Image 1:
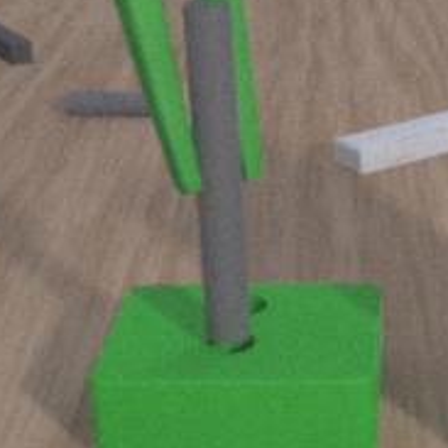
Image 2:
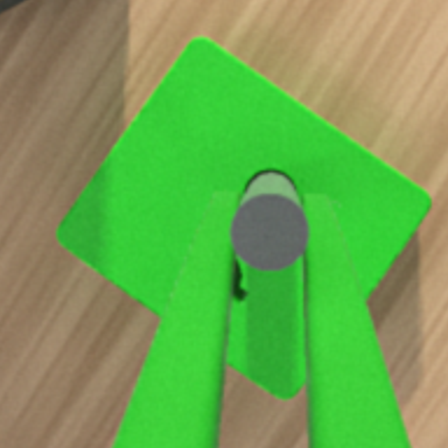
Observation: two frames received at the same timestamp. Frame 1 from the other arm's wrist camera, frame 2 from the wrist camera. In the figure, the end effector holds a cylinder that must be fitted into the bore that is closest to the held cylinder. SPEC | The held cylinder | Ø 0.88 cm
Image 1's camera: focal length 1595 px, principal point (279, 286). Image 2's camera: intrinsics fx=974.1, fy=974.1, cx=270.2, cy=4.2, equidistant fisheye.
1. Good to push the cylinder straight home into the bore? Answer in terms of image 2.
Yes. It's lined up and straight, so push it straight in.
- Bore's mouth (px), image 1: (230, 343)
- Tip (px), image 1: (229, 333)
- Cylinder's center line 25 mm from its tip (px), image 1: (220, 211)
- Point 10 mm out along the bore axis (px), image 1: (227, 295)
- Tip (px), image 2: (271, 197)
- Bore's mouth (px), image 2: (270, 195)
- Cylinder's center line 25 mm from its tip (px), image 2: (270, 207)
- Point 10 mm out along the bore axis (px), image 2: (270, 199)
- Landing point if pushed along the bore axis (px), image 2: (271, 197)
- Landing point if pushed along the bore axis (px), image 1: (229, 342)
